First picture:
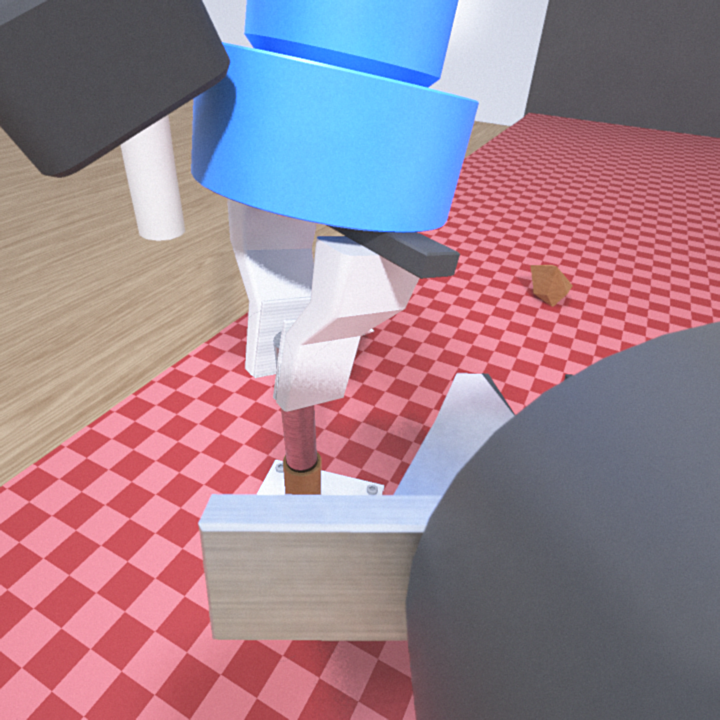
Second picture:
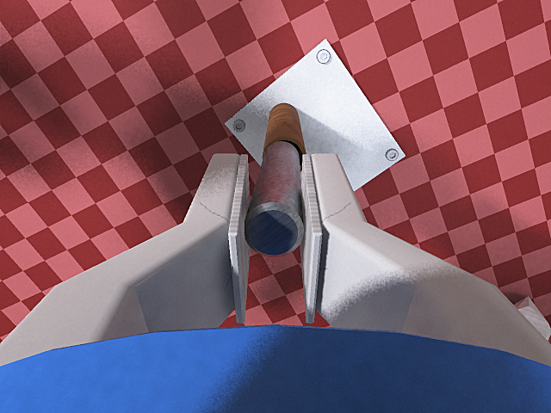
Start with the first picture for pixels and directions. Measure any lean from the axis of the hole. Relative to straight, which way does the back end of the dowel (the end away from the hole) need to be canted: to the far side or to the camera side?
Far side
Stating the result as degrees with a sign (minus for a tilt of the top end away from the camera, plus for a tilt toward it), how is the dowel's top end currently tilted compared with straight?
+3°
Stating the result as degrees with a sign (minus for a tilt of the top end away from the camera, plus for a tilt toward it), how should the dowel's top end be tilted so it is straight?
-3°
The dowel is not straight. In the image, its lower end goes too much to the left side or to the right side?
right
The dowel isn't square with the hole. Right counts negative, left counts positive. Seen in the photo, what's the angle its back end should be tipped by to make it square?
-2°
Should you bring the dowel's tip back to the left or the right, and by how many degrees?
The left, 2°
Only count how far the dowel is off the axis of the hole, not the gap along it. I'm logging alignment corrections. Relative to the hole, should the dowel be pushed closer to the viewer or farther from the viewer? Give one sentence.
It should be pushed farther from the viewer.
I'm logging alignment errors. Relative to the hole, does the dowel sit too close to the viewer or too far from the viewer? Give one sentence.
It sits too close to the viewer.
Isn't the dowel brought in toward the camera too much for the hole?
Yes
